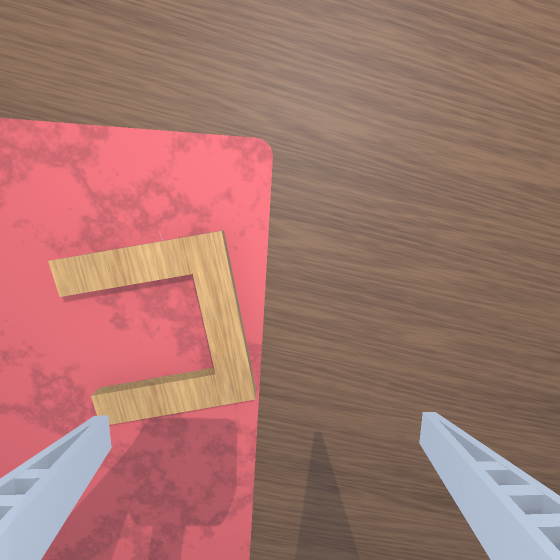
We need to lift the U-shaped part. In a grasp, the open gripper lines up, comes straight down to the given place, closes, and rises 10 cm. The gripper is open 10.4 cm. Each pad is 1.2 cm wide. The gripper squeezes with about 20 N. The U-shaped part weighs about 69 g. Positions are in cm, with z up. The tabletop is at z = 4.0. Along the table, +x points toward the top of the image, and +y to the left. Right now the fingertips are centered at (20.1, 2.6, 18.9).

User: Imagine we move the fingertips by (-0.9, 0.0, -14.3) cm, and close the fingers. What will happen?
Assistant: It's held firmly, and lifts cleanly.

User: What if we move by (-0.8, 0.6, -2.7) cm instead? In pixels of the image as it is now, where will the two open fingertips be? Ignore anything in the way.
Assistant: (129, 406) and (376, 404)

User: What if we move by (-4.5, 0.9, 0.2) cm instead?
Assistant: (93, 550) and (388, 542)

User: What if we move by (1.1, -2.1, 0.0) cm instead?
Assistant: (173, 400) and (486, 397)
